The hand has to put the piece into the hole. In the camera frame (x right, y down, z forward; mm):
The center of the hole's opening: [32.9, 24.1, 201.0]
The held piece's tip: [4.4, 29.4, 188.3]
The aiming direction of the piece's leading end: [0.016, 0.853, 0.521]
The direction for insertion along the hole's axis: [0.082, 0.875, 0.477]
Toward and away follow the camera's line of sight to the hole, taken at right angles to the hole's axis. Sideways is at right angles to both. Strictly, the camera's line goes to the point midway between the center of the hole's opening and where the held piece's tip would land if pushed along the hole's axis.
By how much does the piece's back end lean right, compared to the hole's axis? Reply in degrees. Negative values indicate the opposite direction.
4

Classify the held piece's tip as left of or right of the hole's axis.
left

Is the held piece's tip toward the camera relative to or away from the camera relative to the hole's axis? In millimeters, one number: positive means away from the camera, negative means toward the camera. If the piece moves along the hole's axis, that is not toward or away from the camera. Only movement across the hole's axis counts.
-15.2

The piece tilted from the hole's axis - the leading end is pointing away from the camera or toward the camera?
away
